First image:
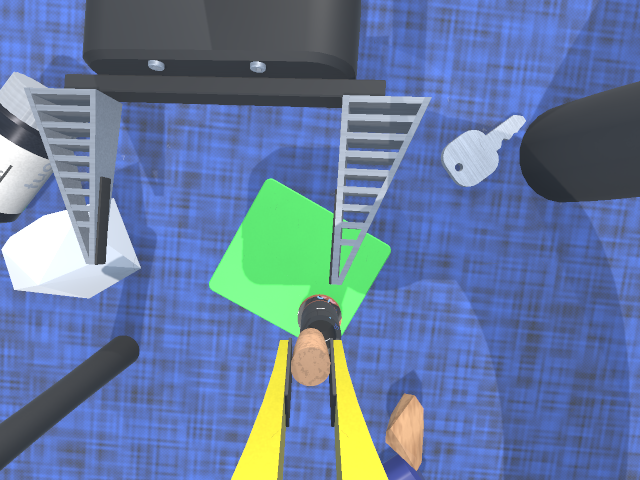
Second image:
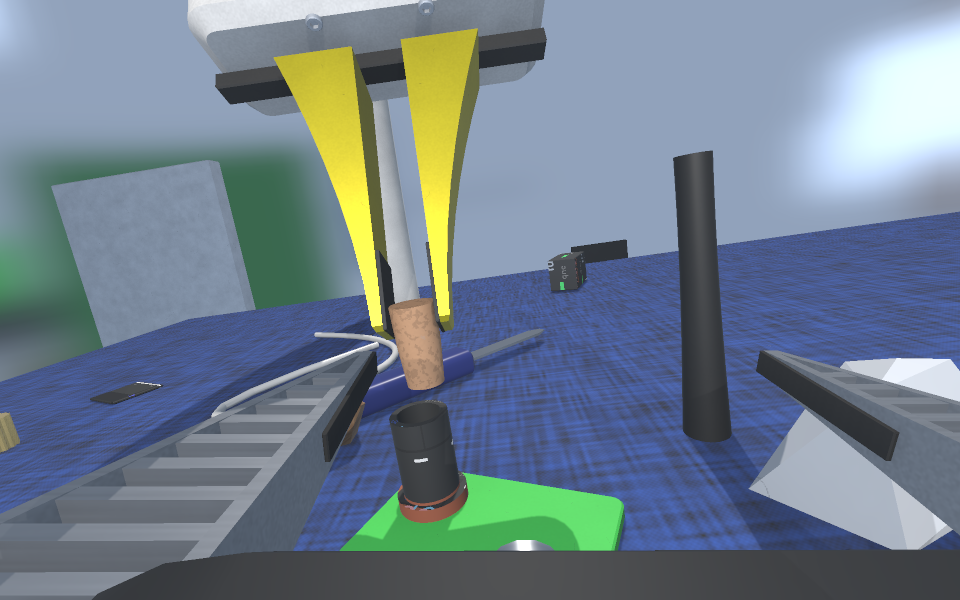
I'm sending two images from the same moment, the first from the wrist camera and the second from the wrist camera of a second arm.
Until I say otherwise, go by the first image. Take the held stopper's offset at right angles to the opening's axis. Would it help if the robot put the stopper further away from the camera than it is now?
Yes
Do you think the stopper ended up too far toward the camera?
Yes
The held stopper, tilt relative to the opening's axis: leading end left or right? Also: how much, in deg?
0°
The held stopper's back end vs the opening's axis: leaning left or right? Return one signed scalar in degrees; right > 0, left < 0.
0
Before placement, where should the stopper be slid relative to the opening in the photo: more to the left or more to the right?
It should be slid more to the right.
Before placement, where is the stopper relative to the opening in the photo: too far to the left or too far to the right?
It's too far to the left.
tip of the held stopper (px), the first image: (310,341)
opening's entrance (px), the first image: (320,335)
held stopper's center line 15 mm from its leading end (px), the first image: (310,356)
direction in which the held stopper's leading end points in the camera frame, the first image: [-0.02, -0.09, 1.00]
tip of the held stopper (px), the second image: (426,382)
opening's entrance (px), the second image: (418,412)
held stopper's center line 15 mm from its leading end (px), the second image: (417,333)
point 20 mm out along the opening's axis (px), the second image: (406,349)
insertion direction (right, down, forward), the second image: [0.14, 0.97, 0.19]
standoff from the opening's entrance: 9.4 mm
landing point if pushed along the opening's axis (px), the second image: (431,411)
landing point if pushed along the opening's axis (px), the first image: (310,333)
